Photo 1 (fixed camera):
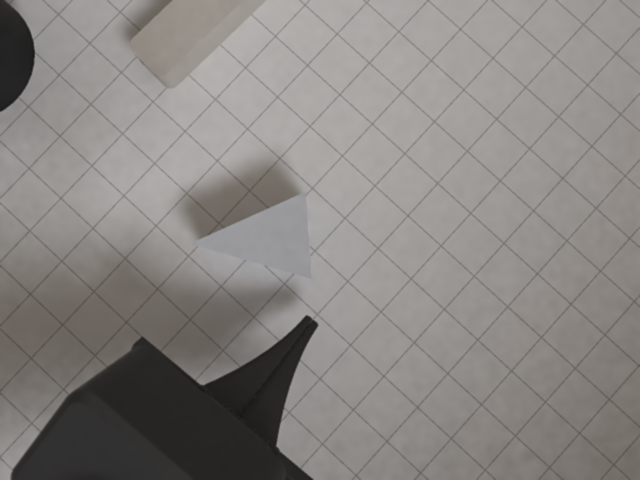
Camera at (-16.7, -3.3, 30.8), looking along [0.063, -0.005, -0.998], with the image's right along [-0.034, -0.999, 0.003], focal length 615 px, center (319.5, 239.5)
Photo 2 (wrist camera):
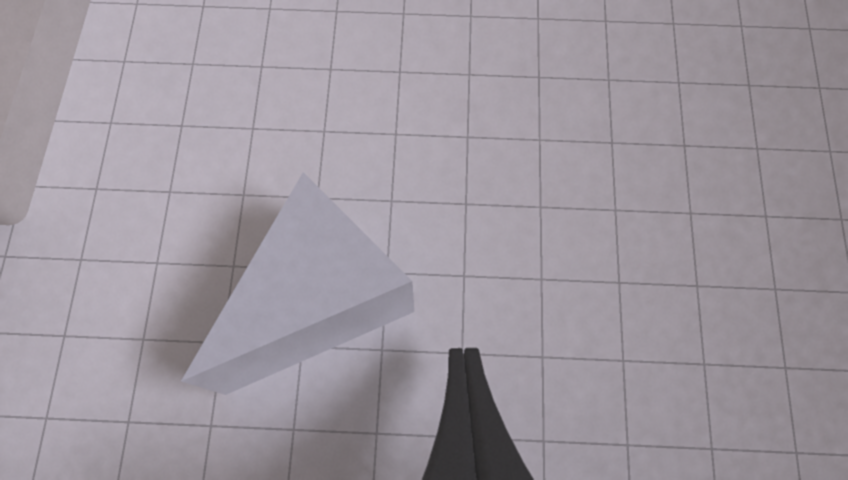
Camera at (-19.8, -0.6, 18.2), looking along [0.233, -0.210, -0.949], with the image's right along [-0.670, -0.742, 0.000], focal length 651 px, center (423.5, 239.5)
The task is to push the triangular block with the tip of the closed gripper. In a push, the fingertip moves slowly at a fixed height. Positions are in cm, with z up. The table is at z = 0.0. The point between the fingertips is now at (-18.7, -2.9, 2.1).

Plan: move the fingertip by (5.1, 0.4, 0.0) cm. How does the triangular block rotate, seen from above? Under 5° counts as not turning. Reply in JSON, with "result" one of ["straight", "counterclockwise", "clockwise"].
{"result": "counterclockwise"}
